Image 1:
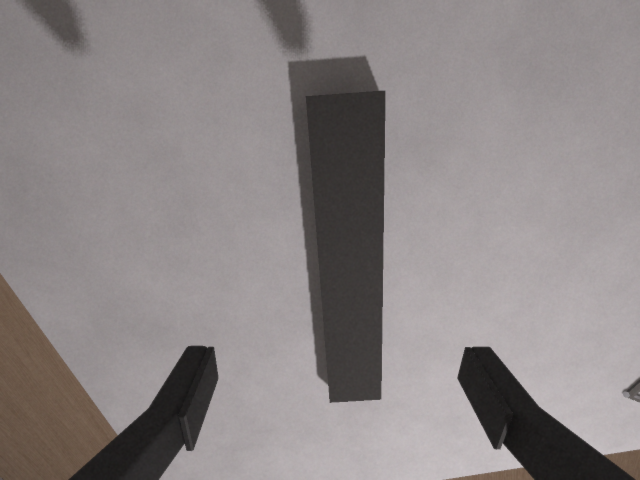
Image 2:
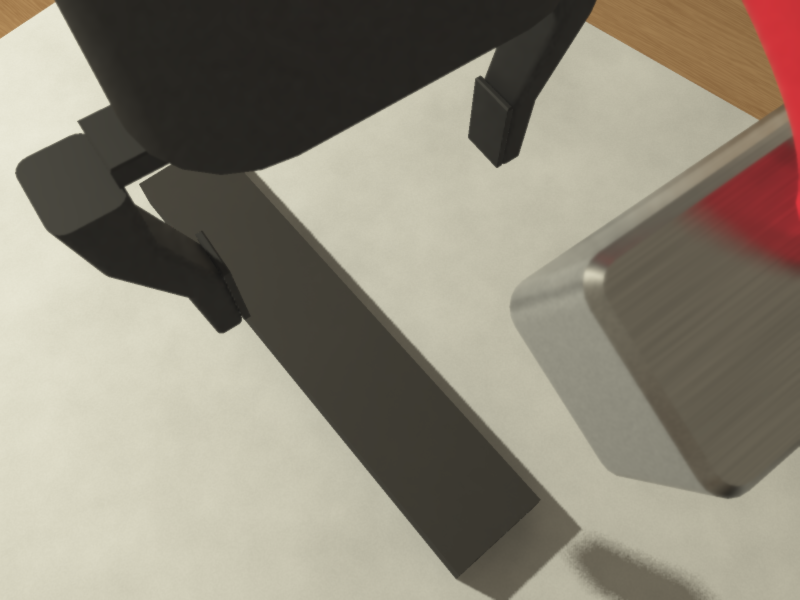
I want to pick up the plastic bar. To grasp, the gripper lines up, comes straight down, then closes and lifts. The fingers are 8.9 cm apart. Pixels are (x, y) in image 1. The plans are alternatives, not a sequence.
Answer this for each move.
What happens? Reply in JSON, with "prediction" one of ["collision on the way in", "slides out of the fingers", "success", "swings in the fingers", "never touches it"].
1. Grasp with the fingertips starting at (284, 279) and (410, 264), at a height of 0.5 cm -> {"prediction": "success"}
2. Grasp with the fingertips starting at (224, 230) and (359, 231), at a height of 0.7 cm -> {"prediction": "collision on the way in"}
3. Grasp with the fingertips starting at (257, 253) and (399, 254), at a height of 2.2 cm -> {"prediction": "never touches it"}
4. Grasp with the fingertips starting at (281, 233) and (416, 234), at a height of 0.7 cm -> {"prediction": "success"}
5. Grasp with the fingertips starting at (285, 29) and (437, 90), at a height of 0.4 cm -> {"prediction": "never touches it"}
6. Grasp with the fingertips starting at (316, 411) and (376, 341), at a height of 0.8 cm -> {"prediction": "collision on the way in"}
